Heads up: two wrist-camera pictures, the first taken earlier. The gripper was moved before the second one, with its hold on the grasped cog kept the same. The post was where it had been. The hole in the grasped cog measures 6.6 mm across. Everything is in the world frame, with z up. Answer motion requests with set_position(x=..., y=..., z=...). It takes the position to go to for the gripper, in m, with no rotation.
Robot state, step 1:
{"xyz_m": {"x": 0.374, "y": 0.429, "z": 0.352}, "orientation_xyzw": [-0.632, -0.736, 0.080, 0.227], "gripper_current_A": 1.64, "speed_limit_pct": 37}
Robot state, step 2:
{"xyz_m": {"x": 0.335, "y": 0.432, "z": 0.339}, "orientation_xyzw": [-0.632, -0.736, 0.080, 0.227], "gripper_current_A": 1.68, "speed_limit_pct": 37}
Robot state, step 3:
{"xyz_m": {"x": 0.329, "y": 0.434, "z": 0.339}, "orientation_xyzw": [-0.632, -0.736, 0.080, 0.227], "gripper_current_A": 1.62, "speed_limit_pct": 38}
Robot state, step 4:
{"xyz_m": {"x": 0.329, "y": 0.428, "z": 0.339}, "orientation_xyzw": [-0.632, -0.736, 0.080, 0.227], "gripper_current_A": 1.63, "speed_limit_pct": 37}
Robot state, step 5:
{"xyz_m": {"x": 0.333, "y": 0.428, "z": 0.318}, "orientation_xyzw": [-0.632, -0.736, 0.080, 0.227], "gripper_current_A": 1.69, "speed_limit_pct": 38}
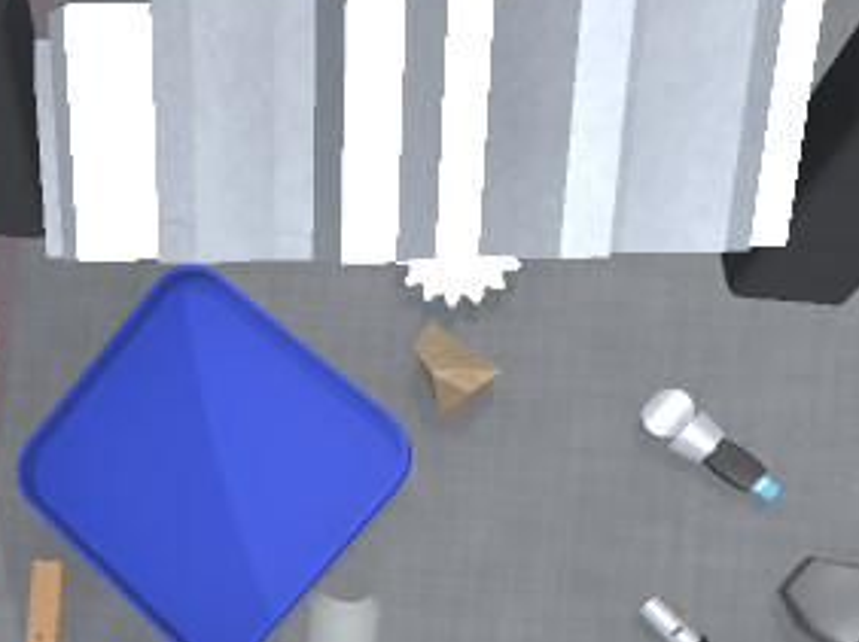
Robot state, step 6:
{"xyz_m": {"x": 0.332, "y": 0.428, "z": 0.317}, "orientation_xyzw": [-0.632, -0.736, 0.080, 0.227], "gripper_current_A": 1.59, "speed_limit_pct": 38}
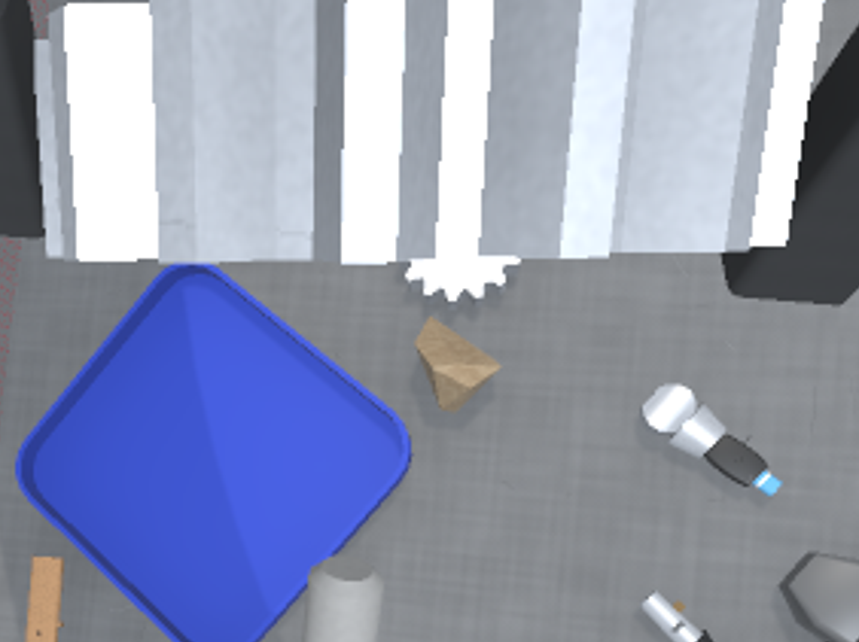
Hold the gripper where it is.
set_position(x=0.332, y=0.428, z=0.317)

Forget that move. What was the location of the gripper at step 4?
{"x": 0.329, "y": 0.428, "z": 0.339}

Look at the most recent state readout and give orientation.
[-0.632, -0.736, 0.080, 0.227]
